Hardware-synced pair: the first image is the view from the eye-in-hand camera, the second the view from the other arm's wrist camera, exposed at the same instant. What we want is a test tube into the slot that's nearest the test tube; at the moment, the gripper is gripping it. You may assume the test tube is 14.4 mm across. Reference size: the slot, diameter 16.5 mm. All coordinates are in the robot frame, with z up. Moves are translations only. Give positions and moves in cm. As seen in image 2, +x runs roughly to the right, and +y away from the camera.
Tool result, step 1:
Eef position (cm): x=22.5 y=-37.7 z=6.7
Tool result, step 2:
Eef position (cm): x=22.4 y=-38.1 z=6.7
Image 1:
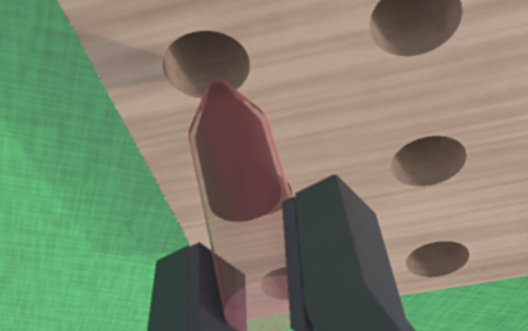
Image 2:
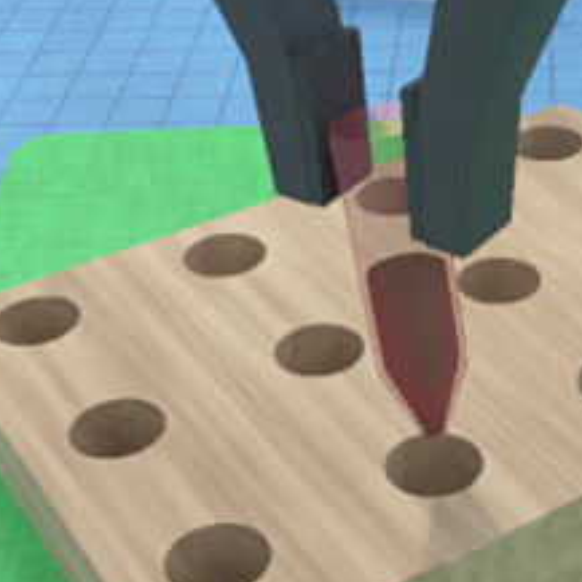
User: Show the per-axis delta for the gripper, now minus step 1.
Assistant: x=-0.1 y=-0.4 z=0.0
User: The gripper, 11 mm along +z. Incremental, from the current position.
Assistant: x=0.0 y=0.0 z=1.1
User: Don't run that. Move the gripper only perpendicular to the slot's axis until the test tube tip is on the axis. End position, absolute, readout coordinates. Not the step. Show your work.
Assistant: Now at x=22.4 y=-38.1 z=6.7
Move by x=0.0 y=-0.2 z=0.0
x: 22.4 + 0.0 = 22.4
y: -38.1 - 0.2 = -38.3
z: 6.7 + 0.0 = 6.7
Answer: x=22.4 y=-38.3 z=6.7
